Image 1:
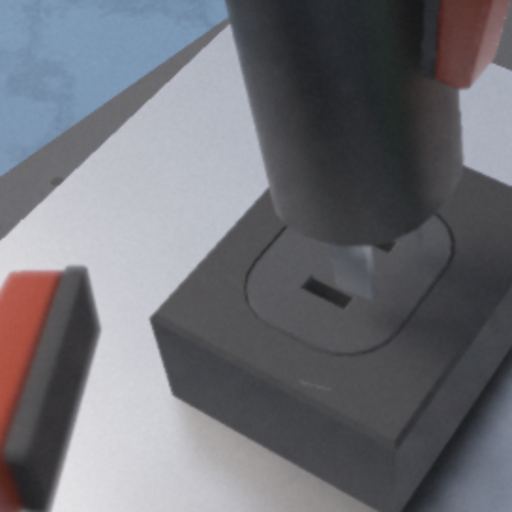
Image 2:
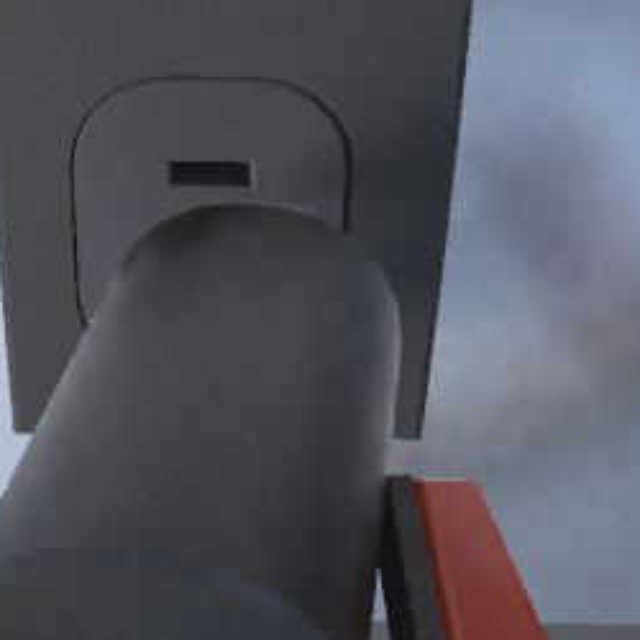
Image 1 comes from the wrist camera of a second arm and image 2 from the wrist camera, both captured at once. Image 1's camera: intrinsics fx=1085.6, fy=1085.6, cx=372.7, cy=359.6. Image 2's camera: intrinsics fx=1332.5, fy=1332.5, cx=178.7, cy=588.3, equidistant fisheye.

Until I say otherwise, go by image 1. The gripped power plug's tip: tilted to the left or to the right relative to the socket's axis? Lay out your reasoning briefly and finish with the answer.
Tip at [381, 264]
30 mm back along its center line: [355, 93]
If it were straight, that would be at [380, 113]
The difference has a component of 25.1 px to the left
At about 7.97 px/mm, that's 25.1 / 7.97 = 3.1 mm
Its rear end leans asin(3.1 / 30) = 6° that way, so its tip points to the right
=> right
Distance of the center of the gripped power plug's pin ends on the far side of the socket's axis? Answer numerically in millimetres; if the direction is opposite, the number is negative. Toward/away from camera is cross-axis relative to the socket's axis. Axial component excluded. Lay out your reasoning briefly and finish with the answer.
Image 1: tip at [381, 264], socket at [351, 263]
Image 2: tip at [276, 271], socket at [210, 236]
Let g be the gap along the axis, d the offset away from image 1's camera, and s the offset to the right in image 1
s ≈ 4.5 mm
In image 1 it looks -0.3 mm out along the axis: 0.63 g + 0.78 d - 0.02 s = -0.3
In image 2 it looks 3.2 mm out along the axis: 0.46 g - 0.75 d - 0.48 s = 3.2
Solving: g = 4.8 mm, d = -4.2 mm
=> -4.2
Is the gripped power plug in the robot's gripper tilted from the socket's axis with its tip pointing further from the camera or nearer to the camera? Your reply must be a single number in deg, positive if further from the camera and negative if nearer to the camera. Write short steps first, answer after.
Tip at [381, 264]
30 mm back along its center line: [355, 93]
If it were straight, that would be at [380, 113]
The difference has a component of 22.2 px further from the camera
At about 5.57 px/mm, that's 22.2 / 5.57 = 4.0 mm
Its rear end leans asin(4.0 / 30) = 8° that way, so its tip points nearer to the camera
=> -8
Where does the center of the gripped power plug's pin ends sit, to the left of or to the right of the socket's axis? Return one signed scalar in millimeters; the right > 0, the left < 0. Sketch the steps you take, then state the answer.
Tip at [381, 264], socket at [351, 263]
Gap along the axis ≈ 4.9 mm
Pushed straight in, it lands at [381, 285]
Its miss has a component of 29.6 px to the right
Scale that way ≈ 6.57 px/mm
Offset = 29.6 / 6.57 = 4.5 mm
=> 4.5
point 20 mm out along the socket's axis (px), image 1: [347, 172]
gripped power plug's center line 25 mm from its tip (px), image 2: [235, 410]
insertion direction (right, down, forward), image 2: [0.02, -0.67, 0.74]
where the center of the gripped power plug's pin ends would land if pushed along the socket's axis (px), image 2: [274, 247]
